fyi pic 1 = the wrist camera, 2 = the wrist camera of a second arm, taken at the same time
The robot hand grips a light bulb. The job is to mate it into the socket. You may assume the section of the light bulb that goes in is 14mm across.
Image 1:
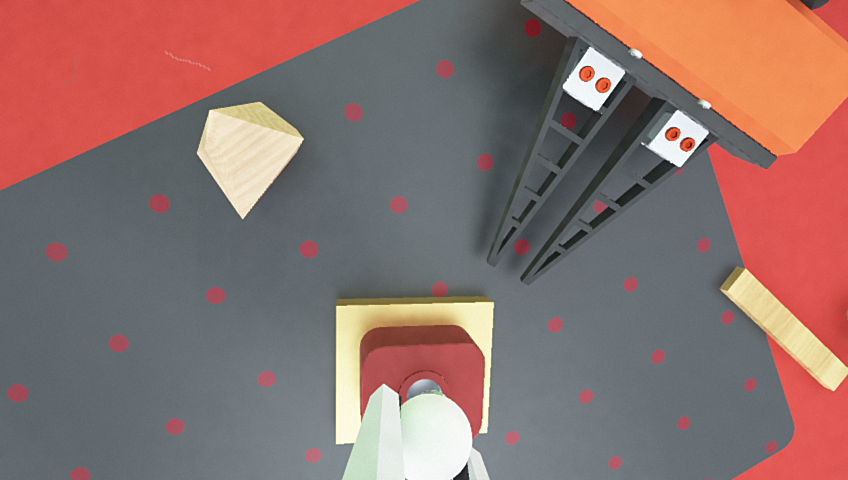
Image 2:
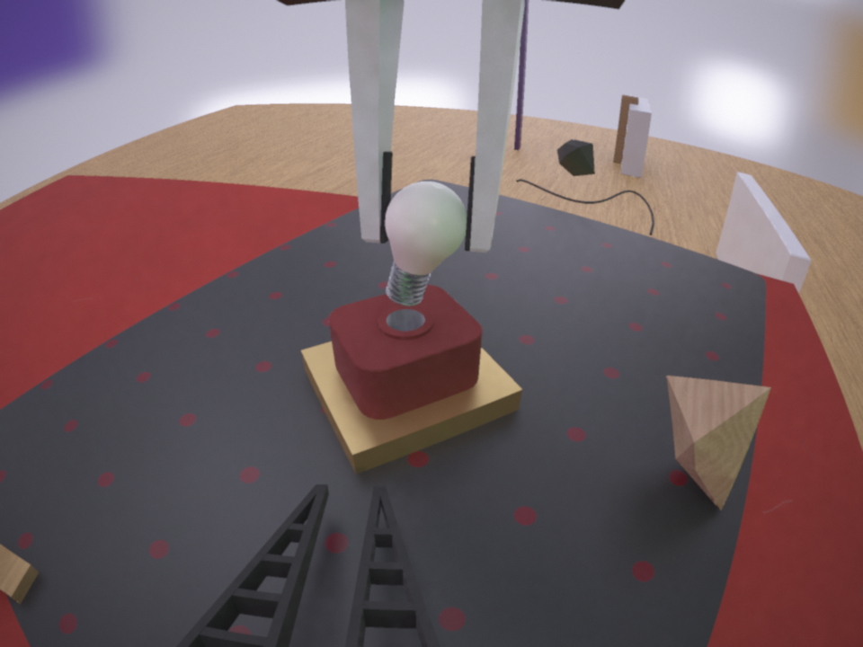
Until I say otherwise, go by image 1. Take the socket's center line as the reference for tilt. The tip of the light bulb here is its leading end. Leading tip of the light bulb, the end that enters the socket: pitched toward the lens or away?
Away

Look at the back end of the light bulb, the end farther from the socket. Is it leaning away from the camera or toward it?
Toward it

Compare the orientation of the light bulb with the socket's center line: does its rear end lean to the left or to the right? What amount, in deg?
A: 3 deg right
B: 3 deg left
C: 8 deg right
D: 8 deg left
D

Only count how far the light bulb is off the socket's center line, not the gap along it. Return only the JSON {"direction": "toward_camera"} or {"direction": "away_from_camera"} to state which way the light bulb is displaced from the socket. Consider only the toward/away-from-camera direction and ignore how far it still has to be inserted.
{"direction": "toward_camera"}

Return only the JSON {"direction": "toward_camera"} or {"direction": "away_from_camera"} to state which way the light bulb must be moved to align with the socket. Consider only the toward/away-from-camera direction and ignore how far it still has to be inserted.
{"direction": "away_from_camera"}

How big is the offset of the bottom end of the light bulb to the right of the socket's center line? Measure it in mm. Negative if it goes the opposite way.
+1.5

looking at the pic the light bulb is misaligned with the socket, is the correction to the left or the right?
to the left
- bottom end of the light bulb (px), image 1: (432, 407)
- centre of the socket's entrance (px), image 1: (424, 396)
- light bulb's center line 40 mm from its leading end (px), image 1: (428, 450)
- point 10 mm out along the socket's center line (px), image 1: (428, 408)
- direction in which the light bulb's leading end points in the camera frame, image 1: [0.04, 0.01, 1.00]
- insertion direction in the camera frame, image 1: [-0.18, -0.16, 0.97]
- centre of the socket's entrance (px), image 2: (405, 319)
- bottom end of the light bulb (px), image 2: (403, 295)
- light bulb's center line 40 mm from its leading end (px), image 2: (434, 196)
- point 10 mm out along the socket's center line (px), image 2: (404, 297)
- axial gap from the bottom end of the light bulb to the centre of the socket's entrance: 12.0 mm
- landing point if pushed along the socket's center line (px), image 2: (404, 322)
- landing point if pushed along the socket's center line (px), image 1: (426, 392)

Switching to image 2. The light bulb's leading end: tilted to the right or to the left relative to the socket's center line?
left
